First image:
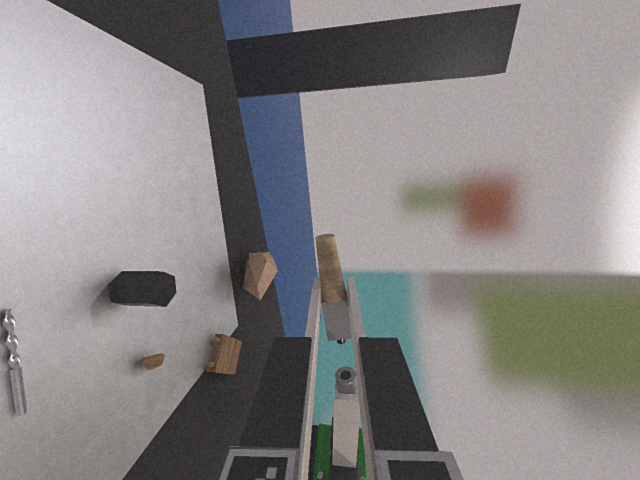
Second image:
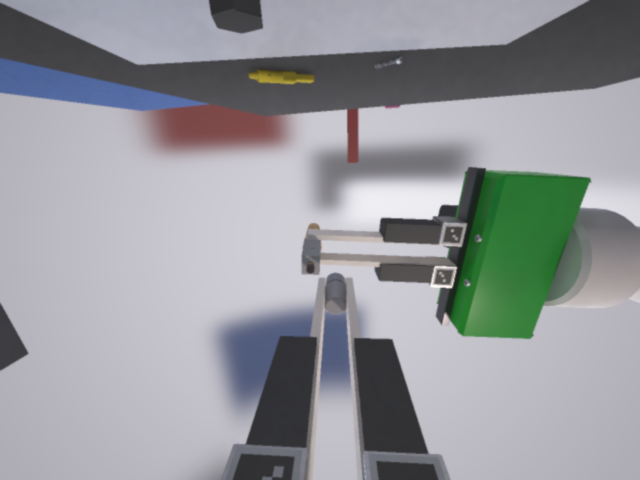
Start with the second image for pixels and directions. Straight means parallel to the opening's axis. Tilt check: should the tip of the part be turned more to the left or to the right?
left

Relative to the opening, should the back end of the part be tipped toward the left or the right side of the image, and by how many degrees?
Toward the right side, 3 degrees

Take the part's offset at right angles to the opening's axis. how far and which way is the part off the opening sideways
16 mm left

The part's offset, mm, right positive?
-16 mm

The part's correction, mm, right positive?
16 mm
